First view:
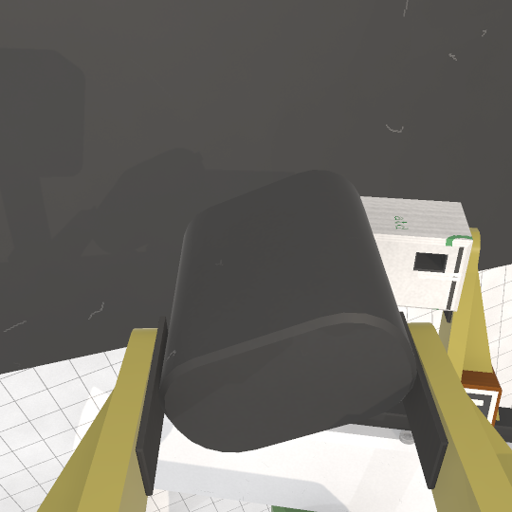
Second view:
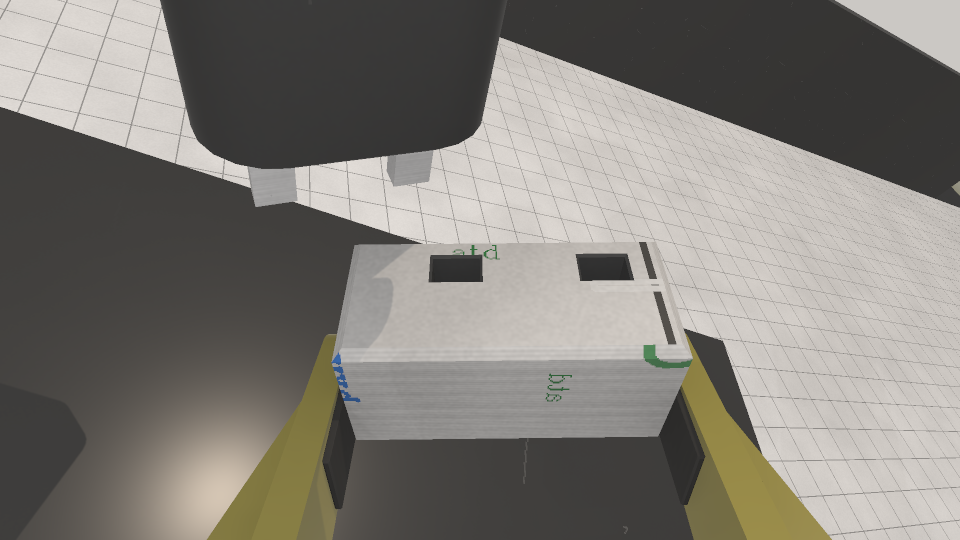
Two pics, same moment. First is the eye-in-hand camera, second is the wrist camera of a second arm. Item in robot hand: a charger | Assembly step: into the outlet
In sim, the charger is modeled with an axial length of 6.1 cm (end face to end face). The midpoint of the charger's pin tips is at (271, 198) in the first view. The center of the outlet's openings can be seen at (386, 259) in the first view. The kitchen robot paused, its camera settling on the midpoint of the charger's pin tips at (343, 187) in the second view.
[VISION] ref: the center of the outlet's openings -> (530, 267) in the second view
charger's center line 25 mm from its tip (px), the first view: (276, 257)
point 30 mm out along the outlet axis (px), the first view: (391, 334)
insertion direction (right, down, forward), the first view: [0.16, -0.53, 0.84]
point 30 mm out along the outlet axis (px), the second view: (546, 80)
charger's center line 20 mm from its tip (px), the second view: (343, 81)
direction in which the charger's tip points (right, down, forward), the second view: [-0.17, 0.63, 0.75]
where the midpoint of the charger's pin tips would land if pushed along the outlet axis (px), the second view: (346, 198)
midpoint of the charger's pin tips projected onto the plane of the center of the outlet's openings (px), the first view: (272, 194)
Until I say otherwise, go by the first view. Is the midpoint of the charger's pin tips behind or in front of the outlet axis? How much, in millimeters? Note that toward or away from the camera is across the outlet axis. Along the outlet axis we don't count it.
15.8 mm in front
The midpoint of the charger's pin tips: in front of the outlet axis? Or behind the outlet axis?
in front
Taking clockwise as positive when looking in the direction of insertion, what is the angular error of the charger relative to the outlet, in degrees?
-22°
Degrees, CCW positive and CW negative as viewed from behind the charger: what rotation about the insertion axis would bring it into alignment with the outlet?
-22°
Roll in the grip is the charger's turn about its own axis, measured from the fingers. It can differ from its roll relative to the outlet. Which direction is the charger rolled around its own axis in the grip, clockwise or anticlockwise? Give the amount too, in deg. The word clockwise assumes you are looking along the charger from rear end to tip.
22 degrees anticlockwise
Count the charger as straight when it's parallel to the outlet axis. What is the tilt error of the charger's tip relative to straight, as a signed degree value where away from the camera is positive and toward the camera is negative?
-3°
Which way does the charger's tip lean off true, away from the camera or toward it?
Toward
